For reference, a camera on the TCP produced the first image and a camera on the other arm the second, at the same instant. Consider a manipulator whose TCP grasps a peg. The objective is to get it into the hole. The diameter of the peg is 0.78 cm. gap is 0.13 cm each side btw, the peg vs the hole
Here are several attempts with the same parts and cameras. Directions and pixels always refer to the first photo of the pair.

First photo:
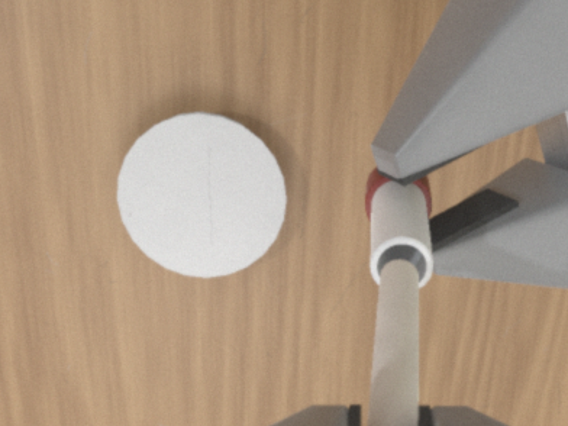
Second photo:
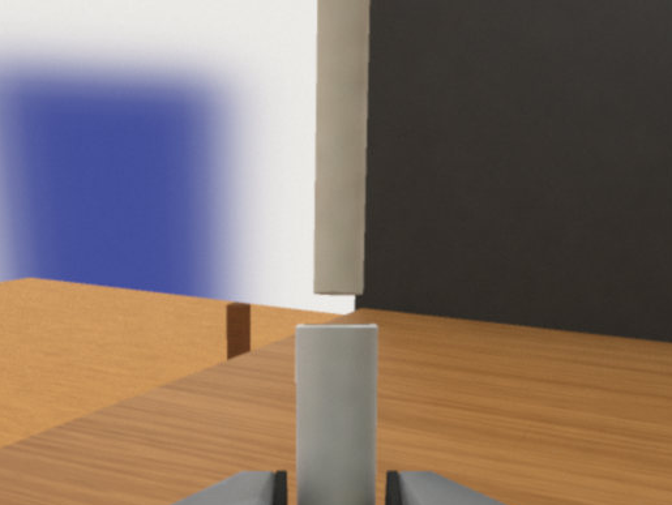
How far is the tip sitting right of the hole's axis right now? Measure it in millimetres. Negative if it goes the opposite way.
-1
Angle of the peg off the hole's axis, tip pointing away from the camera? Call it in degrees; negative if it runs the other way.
0.2
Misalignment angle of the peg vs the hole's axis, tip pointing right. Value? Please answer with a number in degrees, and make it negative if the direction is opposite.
2.3

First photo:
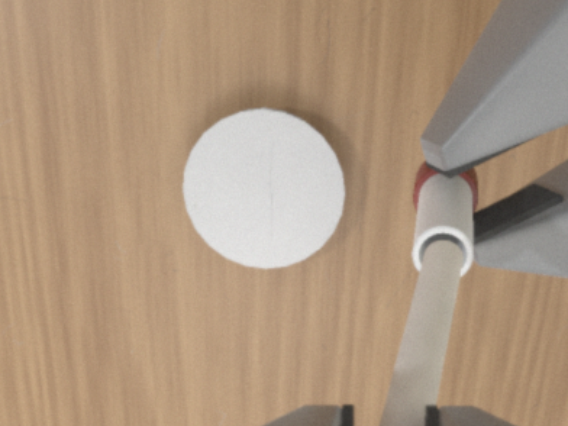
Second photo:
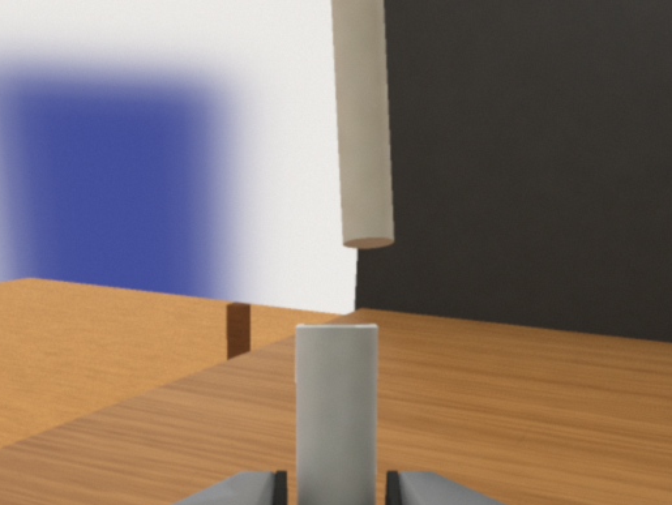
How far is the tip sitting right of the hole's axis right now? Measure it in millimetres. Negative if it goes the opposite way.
0
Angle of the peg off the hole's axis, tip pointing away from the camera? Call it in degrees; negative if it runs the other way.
-5.1
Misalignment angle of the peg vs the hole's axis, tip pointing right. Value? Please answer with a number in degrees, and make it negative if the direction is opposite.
5.1

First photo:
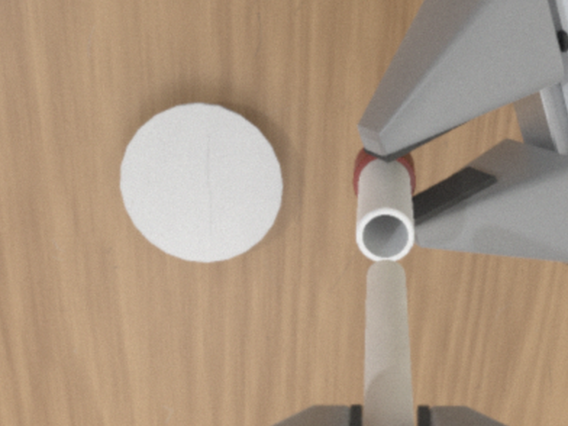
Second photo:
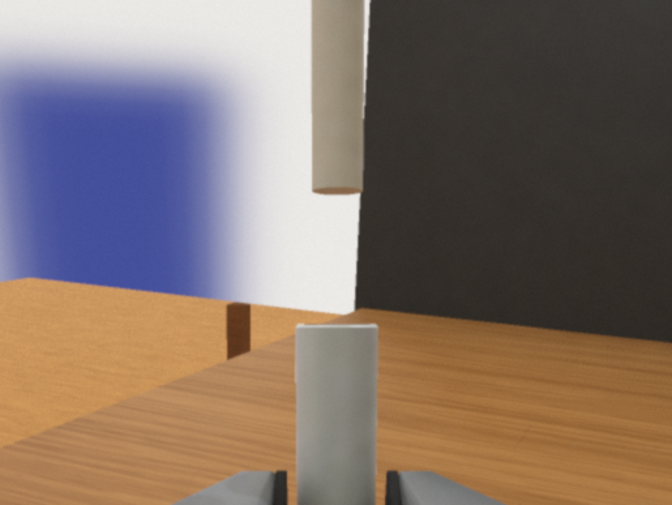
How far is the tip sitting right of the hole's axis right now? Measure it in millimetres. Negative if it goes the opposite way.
0
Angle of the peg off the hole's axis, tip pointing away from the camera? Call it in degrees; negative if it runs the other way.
0.0
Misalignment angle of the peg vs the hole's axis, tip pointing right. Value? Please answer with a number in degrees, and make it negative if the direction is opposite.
0.0

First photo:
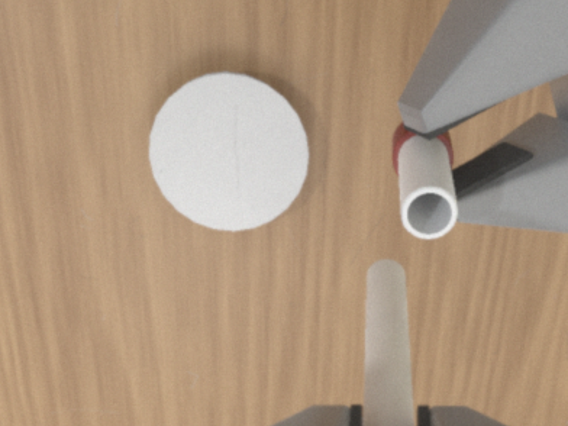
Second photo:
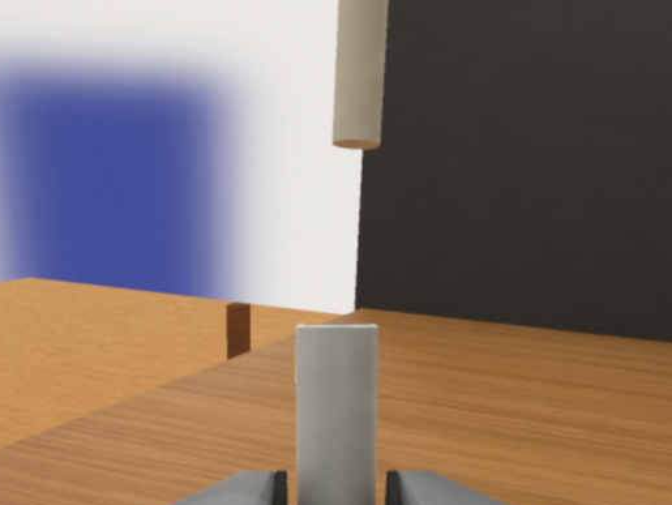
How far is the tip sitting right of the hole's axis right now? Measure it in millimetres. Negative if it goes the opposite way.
-10
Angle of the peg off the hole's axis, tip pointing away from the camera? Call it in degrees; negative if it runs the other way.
2.7
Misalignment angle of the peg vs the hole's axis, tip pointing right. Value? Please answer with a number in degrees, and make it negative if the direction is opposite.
-0.1

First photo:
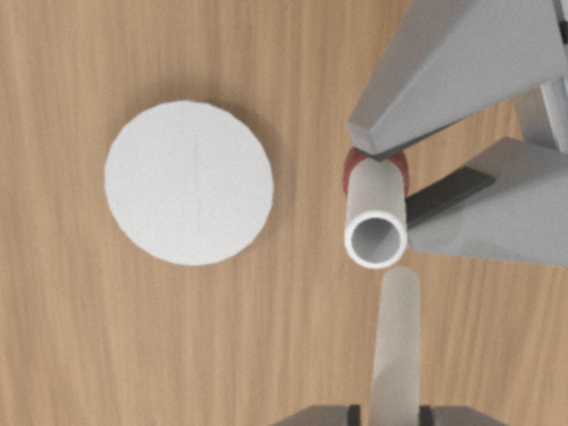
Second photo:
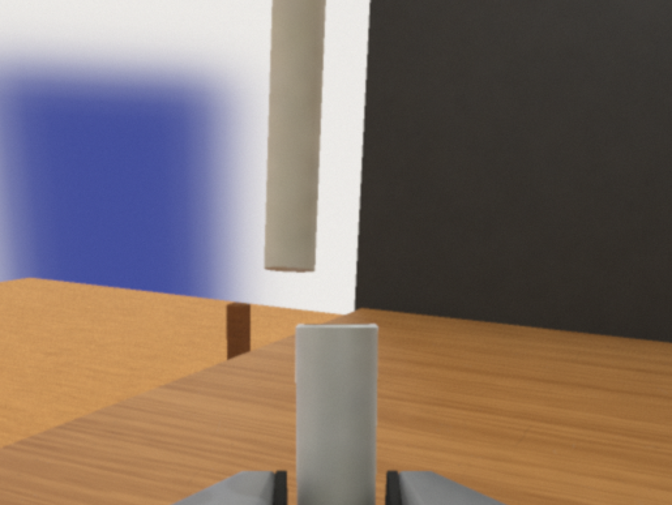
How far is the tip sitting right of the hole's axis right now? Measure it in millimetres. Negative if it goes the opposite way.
5
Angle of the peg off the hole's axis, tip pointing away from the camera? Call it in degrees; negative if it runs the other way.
1.7
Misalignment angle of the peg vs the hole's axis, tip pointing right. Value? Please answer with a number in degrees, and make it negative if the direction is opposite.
2.6
